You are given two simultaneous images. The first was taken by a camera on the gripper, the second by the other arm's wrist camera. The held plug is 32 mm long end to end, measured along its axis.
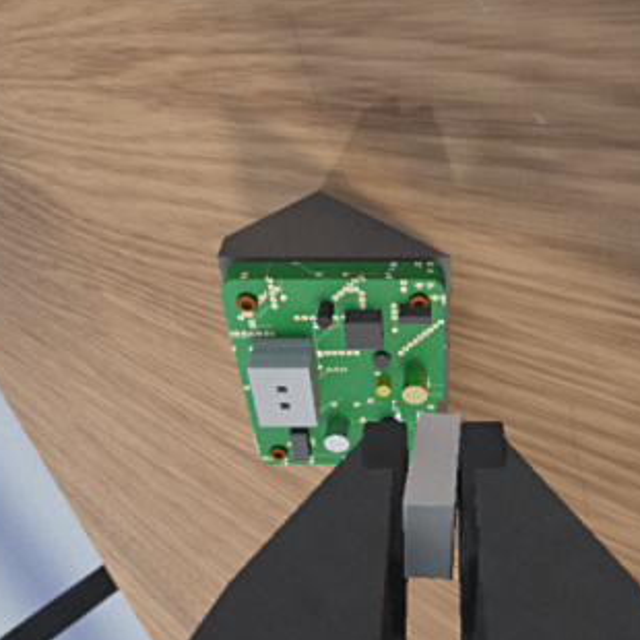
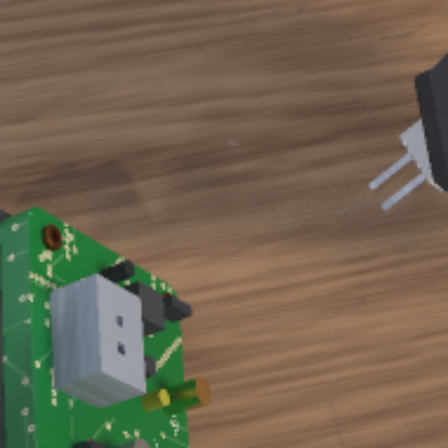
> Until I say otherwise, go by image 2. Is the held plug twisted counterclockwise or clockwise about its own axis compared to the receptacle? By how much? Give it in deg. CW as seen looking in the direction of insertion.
0.0 degrees
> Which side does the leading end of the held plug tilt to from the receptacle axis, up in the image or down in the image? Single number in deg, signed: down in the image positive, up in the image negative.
18.7
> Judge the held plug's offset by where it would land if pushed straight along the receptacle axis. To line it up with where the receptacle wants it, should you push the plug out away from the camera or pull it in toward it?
Pull in
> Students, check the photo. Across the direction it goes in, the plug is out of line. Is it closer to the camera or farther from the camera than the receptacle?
Farther
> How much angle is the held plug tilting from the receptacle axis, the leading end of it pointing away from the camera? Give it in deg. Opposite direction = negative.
-6.9
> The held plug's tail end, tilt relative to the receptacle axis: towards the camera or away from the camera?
Away
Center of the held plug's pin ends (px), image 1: (442, 419)
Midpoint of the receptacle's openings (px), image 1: (283, 398)
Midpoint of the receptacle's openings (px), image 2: (121, 333)
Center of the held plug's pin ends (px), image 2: (378, 199)
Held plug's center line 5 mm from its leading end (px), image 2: (403, 179)
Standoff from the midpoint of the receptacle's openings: 31 mm
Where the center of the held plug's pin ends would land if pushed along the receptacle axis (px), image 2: (218, 260)
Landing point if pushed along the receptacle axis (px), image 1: (440, 300)
